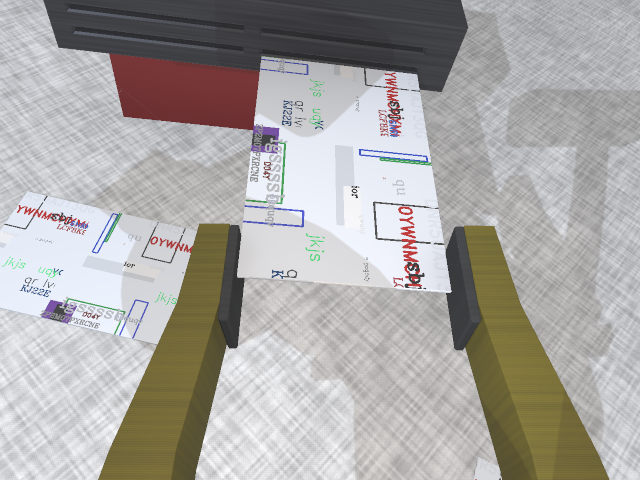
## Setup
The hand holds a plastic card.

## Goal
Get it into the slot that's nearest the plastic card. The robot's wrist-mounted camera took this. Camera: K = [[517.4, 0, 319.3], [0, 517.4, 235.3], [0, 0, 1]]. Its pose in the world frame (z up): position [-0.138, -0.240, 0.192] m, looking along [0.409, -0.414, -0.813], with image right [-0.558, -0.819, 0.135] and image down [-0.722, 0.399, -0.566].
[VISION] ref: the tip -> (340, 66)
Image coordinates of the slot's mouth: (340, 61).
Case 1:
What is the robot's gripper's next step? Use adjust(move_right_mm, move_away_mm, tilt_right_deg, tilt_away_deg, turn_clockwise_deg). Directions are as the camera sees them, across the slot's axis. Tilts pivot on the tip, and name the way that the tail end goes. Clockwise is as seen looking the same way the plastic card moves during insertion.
adjust(0.2, 0.0, 0, 0, 0)
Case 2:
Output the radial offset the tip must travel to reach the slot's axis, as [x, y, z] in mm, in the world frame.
[-0.1, -0.1, 0.0]
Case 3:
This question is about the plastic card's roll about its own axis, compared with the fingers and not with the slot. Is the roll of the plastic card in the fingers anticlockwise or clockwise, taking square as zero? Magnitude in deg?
clockwise, 8 degrees
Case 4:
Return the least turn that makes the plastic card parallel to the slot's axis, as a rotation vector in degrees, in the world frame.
[0, 0, 0]
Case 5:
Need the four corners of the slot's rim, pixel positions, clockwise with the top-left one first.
(262, 50), (417, 68), (415, 72), (262, 54)
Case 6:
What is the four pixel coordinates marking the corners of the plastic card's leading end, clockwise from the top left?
(265, 56), (413, 73), (412, 75), (265, 58)
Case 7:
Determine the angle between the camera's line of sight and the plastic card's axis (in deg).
37 degrees
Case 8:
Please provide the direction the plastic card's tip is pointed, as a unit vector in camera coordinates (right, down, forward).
[0.01, -0.82, 0.57]
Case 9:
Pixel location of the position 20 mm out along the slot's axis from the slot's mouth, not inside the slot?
(341, 100)
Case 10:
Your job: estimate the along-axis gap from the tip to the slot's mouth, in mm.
2.4 mm
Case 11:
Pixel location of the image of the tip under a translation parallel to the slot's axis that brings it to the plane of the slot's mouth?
(340, 61)
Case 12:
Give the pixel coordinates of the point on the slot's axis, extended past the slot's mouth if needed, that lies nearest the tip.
(340, 66)
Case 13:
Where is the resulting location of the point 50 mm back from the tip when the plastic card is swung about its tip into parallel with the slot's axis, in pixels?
(343, 175)
